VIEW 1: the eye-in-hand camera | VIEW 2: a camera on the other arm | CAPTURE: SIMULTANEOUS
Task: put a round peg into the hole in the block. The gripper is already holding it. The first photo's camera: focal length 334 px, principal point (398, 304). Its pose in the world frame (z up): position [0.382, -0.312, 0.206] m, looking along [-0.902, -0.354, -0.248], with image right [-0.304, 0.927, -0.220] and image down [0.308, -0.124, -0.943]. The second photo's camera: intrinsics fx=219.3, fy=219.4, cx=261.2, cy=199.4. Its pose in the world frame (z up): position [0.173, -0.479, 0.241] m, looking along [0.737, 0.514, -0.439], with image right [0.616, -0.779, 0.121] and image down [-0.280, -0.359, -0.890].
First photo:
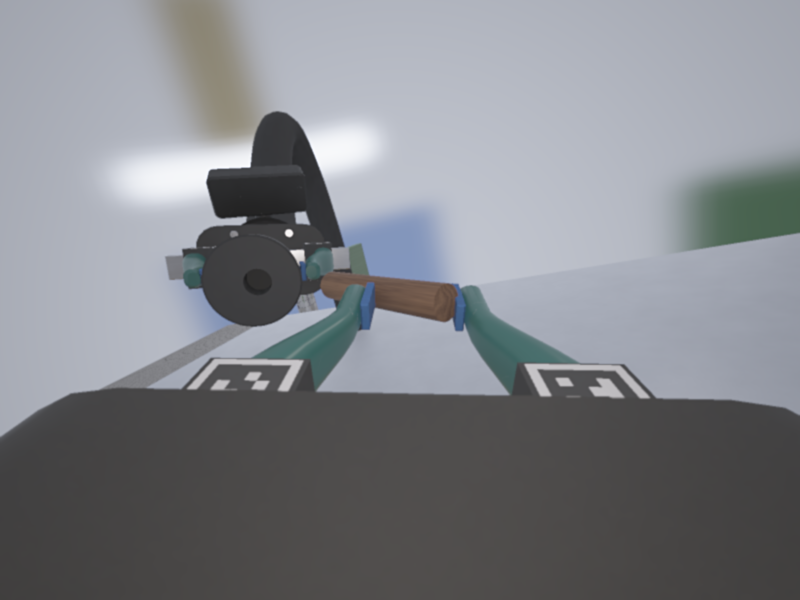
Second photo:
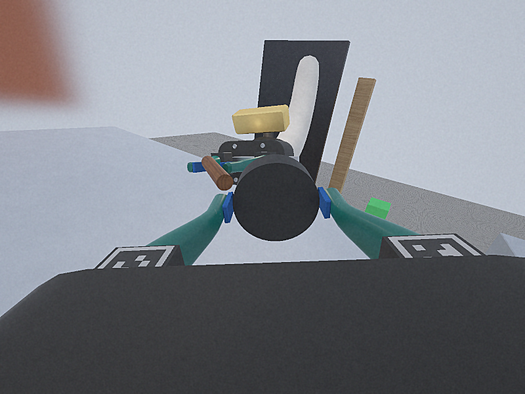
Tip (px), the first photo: (332, 285)
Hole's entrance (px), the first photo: (257, 282)
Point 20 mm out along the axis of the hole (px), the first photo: (253, 289)
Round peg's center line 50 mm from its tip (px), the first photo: (423, 299)
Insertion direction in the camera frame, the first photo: [-0.32, -0.20, 0.93]
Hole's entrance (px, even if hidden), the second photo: (271, 191)
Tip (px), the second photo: (224, 182)
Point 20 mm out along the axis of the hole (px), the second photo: (271, 179)
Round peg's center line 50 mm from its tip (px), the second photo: (209, 164)
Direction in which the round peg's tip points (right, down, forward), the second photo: [0.39, 0.37, -0.84]
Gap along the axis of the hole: 21 mm
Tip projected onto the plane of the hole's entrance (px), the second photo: (218, 195)
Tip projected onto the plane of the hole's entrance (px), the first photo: (326, 278)

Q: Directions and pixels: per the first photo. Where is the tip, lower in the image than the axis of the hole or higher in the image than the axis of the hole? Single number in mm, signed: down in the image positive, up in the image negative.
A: 0

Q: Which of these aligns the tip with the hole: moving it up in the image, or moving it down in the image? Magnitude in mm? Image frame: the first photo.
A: 0 mm

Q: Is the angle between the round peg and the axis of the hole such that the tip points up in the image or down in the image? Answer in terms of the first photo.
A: Down

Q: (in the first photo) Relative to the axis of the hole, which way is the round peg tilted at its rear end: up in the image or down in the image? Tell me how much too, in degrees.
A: Up, 2°

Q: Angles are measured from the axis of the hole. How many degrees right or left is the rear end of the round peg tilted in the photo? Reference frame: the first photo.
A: 24° right.

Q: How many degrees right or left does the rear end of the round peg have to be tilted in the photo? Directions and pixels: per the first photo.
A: 24° left.
